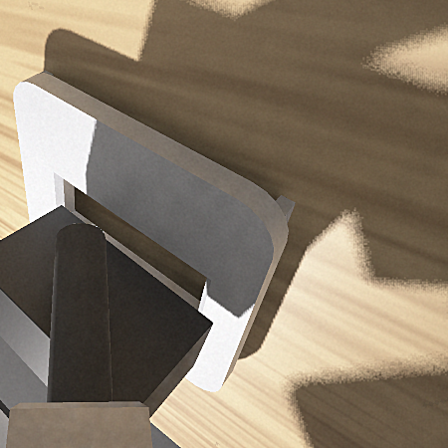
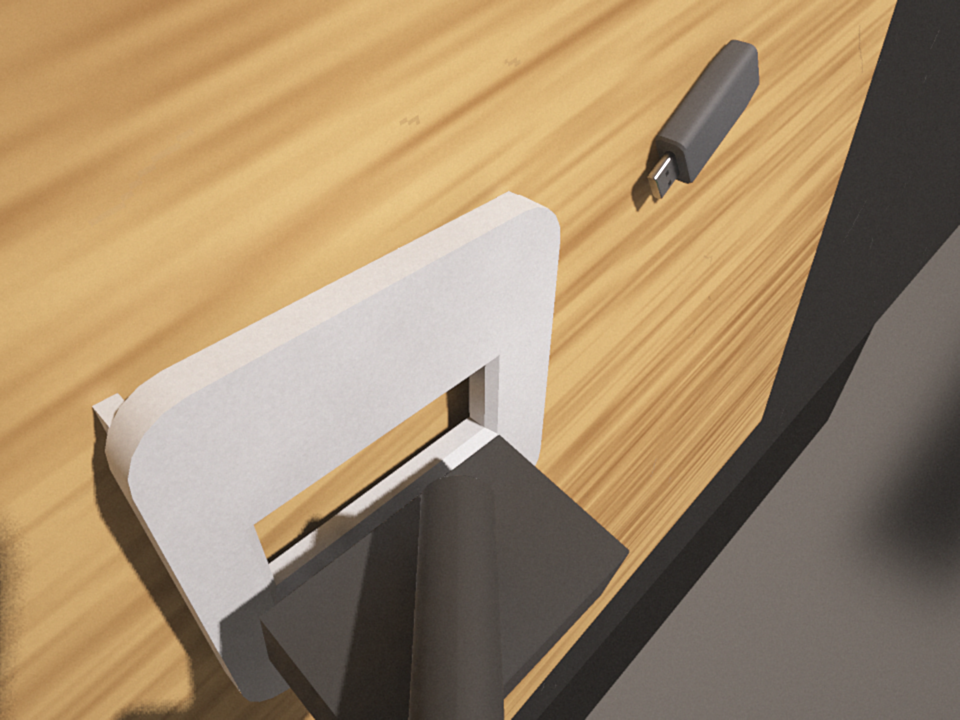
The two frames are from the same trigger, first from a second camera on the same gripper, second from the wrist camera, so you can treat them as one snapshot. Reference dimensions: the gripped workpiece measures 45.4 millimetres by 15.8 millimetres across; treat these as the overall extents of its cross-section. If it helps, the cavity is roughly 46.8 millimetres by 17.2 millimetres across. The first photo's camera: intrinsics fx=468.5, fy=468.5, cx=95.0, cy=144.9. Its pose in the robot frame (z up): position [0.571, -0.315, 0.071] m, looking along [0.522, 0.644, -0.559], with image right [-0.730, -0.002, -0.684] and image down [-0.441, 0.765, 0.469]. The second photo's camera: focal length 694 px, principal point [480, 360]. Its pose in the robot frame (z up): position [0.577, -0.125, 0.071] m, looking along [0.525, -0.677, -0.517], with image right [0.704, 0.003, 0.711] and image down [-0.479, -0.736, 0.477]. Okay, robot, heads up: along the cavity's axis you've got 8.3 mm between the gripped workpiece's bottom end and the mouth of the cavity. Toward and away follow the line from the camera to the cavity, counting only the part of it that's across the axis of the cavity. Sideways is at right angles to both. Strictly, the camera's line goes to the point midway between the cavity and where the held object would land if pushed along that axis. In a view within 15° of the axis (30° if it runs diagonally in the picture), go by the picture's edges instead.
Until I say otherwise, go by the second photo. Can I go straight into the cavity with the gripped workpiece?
No. Swing the gripped workpiece's back end 3 deg toward the top of the picture and 9 deg to the near side, pivoting on its leading end. Shift the gripped workpiece 7.9 mm toward the top of the picture and 1.2 mm to the far side. Then push it straight in.
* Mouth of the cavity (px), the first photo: [121, 246]
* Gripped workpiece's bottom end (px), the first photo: [124, 279]
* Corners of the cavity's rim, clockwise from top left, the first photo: [58, 179], [203, 280], [192, 320], [61, 221]
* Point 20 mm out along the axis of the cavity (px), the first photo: [66, 296]
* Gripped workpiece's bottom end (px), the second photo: [390, 539]
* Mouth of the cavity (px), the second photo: [393, 473]
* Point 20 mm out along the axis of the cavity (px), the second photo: [479, 548]
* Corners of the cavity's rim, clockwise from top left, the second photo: [259, 529], [492, 367], [491, 432], [282, 592]
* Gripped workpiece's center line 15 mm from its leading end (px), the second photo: [457, 610]
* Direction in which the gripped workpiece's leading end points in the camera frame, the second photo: [-0.70, -0.59, 0.39]
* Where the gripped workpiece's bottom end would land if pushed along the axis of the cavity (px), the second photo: [357, 507]
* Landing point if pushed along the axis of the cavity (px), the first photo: [145, 258]
